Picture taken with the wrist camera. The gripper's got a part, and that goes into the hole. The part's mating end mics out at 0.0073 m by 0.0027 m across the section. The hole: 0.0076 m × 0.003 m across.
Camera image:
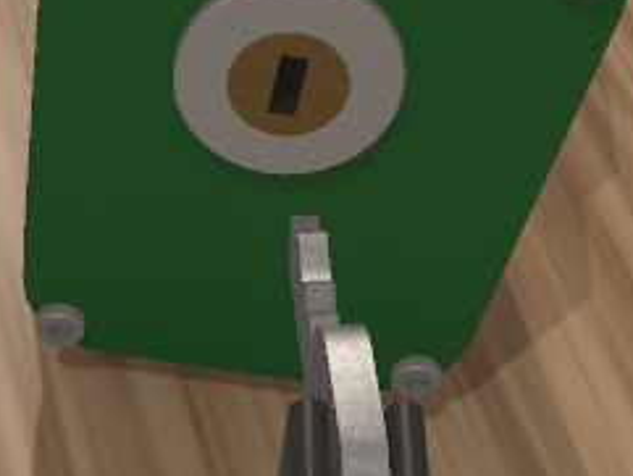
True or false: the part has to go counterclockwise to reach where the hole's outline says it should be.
False.
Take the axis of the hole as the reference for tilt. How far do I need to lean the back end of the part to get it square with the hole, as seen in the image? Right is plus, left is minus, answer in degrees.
-7°
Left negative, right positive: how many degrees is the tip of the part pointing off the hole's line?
-7°
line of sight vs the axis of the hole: 38°
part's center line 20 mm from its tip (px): [326, 377]
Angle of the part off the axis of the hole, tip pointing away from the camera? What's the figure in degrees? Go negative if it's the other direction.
-1
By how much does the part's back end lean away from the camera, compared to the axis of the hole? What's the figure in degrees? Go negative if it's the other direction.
1
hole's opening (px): [288, 86]
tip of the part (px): [303, 224]
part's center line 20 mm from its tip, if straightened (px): [298, 377]
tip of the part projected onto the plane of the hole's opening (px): [308, 89]
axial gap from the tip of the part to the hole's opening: 21 mm
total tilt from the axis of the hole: 7°
